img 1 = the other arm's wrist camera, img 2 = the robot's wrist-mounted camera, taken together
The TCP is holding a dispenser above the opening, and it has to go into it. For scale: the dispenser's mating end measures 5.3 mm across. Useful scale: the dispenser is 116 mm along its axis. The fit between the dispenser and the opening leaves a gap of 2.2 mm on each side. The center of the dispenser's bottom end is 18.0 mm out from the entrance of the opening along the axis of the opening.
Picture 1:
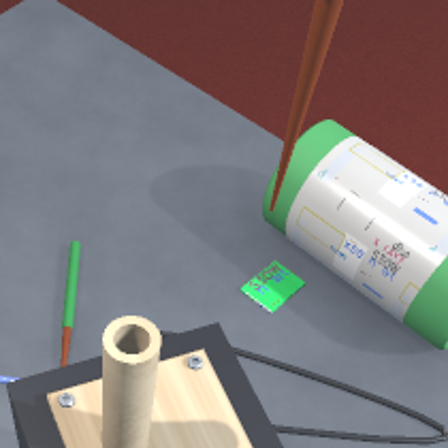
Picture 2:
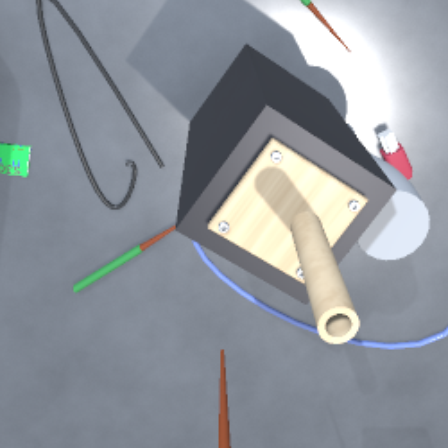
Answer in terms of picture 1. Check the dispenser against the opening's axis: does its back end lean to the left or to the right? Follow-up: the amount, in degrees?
0°
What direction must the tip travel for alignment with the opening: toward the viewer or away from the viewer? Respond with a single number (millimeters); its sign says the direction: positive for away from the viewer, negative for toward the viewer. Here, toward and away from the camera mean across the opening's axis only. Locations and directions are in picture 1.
-33
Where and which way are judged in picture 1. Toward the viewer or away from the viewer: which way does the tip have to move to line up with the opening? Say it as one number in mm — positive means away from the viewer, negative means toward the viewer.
-33
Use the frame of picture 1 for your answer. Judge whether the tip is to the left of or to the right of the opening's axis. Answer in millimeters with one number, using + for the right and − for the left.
+29
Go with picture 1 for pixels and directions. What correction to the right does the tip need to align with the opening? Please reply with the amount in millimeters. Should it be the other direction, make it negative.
-29
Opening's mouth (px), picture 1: (131, 339)
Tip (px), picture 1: (271, 210)
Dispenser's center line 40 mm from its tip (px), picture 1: (314, 52)
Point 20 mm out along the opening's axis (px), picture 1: (135, 285)
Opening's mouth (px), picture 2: (338, 325)
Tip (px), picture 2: (222, 350)
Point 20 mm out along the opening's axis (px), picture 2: (357, 383)
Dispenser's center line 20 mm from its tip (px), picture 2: (224, 425)
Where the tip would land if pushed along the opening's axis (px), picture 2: (221, 300)
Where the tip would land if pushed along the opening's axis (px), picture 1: (256, 262)
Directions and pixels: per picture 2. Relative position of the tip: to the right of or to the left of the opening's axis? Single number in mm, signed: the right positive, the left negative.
-39
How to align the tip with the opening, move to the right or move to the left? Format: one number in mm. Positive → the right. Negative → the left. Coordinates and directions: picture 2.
+39
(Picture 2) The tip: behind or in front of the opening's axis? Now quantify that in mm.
In front, 20 mm
